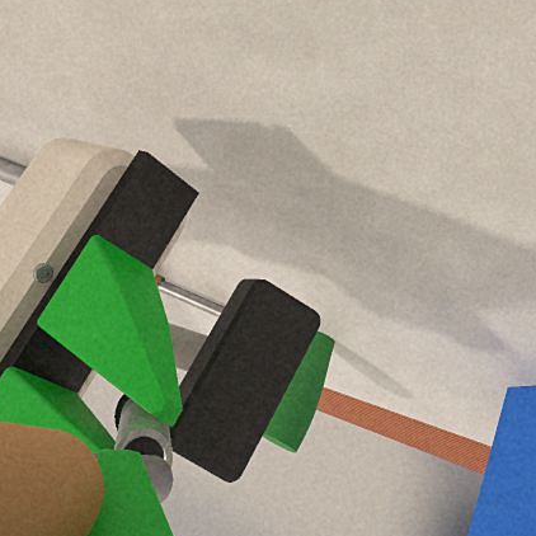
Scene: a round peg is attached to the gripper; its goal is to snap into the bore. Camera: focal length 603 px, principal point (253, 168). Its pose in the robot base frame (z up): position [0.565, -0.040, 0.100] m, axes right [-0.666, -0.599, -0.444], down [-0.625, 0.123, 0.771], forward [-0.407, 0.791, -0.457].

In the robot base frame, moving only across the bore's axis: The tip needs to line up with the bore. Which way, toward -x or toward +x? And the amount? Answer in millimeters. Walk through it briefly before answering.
Move to the right ≈ -1.3 mm, along [-0.73, -0.46, -0.51]
Move away from the viewer ≈ 0.0 mm, along [-0.56, -0.02, 0.83]
x: -1.3 × -0.73 + 0.0 × -0.56 = 0.9 mm
Answer: 0.9 mm +x
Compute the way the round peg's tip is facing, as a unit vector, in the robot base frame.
[-0.65, 0.75, -0.09]
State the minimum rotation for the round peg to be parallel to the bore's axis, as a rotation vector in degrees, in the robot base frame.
[-6, -7, -17]
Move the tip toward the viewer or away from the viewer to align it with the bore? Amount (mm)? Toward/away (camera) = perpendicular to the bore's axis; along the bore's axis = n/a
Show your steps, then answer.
Tip at (150, 480), bore at (142, 459)
Gap along the axis ≈ 11.8 mm
Pushed straight in, it lands at (149, 459)
Its miss has a component of 0.0 px away from the viewer
Scale that way ≈ 5.78 px/mm
Offset = 0.0 / 5.78 = 0.0 mm
Answer: 0.0 mm
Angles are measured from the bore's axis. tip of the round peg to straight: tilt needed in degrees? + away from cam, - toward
-16°
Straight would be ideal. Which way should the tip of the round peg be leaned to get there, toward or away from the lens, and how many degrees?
Toward the lens, 16°
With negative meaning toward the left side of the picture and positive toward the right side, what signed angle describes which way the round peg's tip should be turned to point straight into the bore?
-10°
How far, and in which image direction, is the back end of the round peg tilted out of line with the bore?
10° to the left
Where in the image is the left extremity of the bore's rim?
(120, 461)
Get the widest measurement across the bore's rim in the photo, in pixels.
47
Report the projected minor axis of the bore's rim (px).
42
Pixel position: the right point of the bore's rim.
(164, 458)
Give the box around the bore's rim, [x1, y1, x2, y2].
[120, 437, 164, 482]
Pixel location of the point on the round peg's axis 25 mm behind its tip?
(115, 487)
